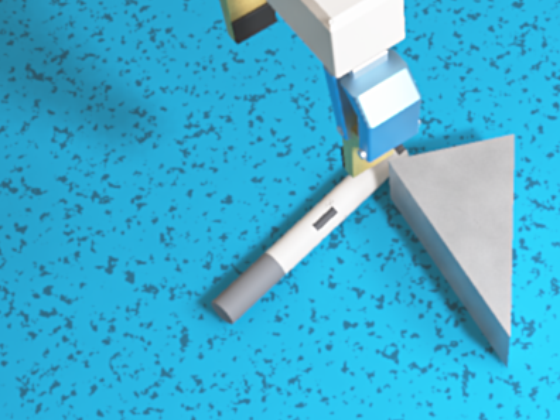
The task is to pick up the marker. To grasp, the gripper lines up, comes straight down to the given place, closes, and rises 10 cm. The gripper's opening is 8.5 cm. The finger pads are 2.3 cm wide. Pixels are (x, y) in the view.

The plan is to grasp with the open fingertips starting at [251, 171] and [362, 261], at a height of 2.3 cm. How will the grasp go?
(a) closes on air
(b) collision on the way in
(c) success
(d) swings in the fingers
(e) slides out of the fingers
a
